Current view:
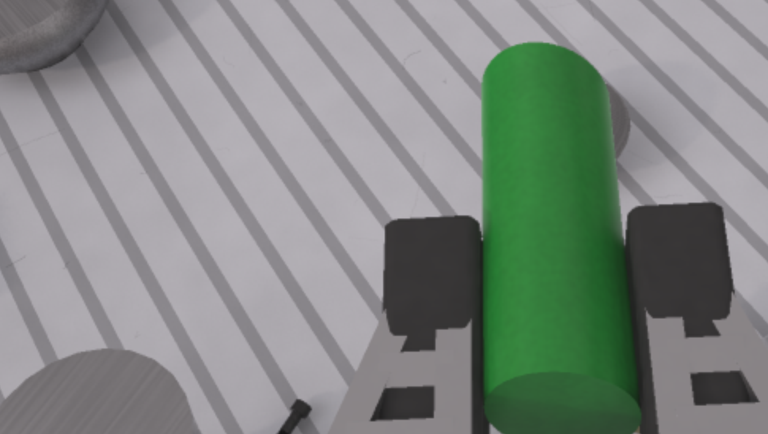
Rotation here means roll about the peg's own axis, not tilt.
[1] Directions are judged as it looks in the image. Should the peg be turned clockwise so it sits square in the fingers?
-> yes

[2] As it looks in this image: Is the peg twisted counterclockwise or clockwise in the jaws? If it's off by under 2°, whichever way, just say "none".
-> counterclockwise

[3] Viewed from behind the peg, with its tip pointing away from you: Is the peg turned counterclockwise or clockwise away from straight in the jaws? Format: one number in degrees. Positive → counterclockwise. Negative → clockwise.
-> 17.0

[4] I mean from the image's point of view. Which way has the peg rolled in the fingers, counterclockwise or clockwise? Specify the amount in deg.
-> counterclockwise, 17.0°
